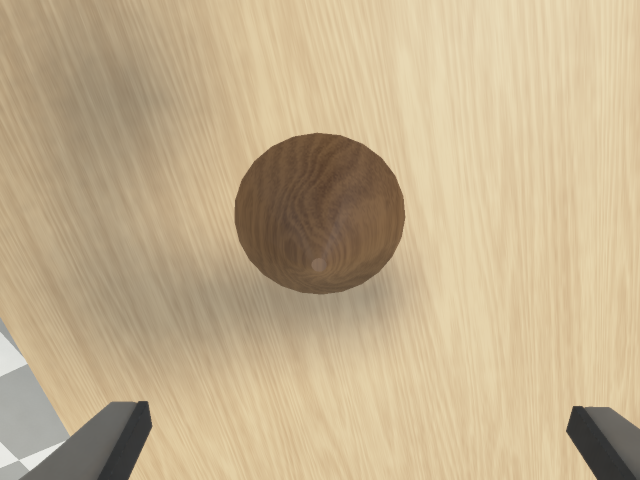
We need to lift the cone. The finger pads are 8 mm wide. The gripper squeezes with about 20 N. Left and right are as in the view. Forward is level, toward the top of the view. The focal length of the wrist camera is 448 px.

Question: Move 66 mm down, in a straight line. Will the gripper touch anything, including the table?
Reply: No
